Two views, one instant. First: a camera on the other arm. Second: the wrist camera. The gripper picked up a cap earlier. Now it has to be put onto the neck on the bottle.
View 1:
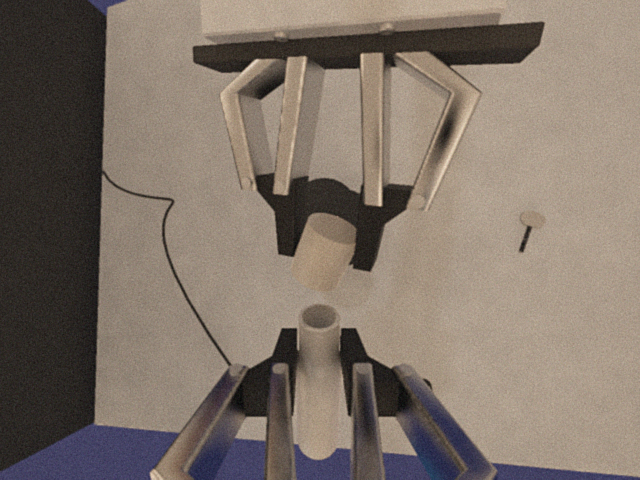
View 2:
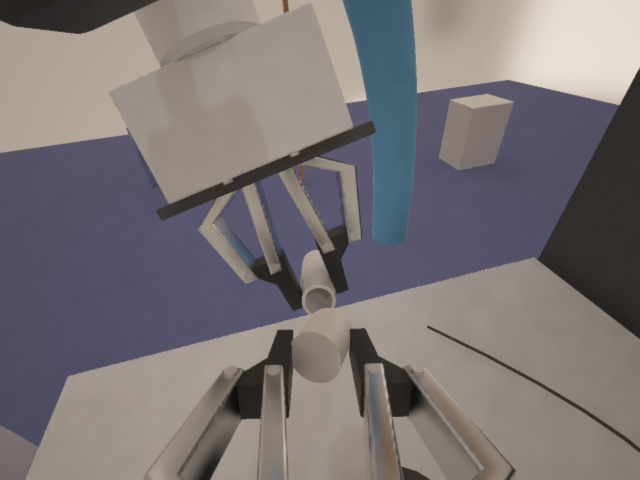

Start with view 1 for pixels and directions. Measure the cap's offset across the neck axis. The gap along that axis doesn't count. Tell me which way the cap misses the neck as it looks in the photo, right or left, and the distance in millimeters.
Left, 2.0 millimeters

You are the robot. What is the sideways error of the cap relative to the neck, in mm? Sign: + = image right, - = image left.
-2.0 mm

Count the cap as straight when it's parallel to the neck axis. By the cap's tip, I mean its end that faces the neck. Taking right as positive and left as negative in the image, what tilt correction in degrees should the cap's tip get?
18.8°

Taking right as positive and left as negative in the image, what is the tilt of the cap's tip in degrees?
-18.8°

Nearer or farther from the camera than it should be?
farther

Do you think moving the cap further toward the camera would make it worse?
No

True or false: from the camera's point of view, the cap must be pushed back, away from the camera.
False

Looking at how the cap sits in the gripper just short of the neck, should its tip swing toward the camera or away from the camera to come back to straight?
Its tip should swing 5.5° toward the camera.
